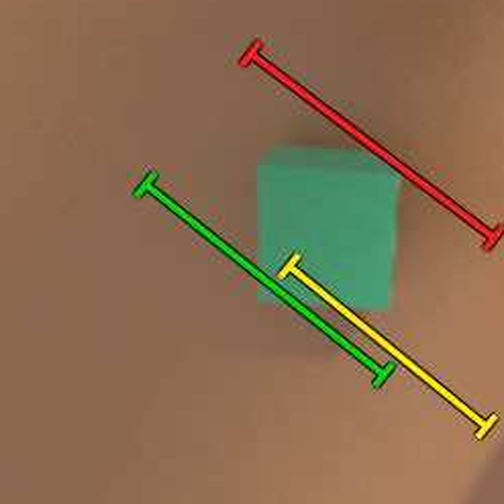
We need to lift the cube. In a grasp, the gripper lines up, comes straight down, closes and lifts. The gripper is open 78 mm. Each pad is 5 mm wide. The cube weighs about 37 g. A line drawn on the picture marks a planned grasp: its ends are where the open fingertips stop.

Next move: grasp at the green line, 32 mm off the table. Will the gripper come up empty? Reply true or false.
true
